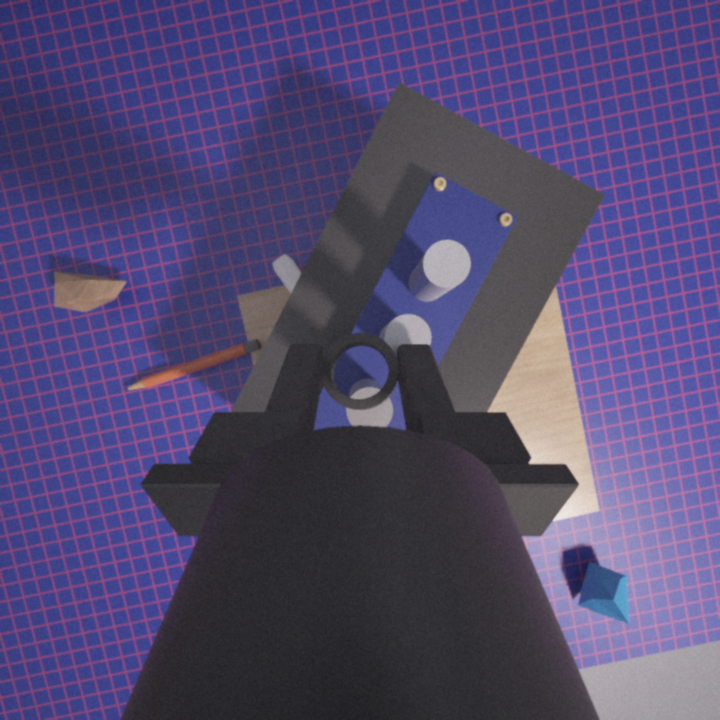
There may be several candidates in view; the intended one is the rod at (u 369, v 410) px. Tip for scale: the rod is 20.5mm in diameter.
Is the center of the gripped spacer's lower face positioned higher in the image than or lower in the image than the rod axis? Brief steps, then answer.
Leading end at [360, 372], rod at [369, 410]
Gap along the axis ≈ 6.7 mm
Pushed straight on, it lands at [360, 371]
Its miss has a component of 38.9 px toward the top of the picture
Scale that way ≈ 2.25 px/mm
Offset = 38.9 / 2.25 = 17.3 mm
Final answer: Higher
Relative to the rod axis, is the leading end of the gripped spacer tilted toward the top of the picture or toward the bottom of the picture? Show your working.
Leading end at [360, 372]
10 mm back along its center line: [357, 367]
If it were straight, that would be at [360, 374]
The difference has a component of 7.1 px toward the top of the picture
At about 2.6 px/mm, that's 7.1 / 2.6 = 2.7 mm
Its back end leans asin(2.7 / 10) = 16° that way, so its leading end points toward the bottom of the picture
Final answer: Down
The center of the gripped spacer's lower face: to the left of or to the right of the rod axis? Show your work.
Leading end at [360, 372], rod at [369, 410]
Gap along the axis ≈ 6.7 mm
Pushed straight on, it lands at [360, 371]
Its miss has a component of 9.1 px left
Scale that way ≈ 2.27 px/mm
Offset = 9.1 / 2.27 = 4.0 mm
Final answer: Left
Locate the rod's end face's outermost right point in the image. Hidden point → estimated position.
[392, 410]
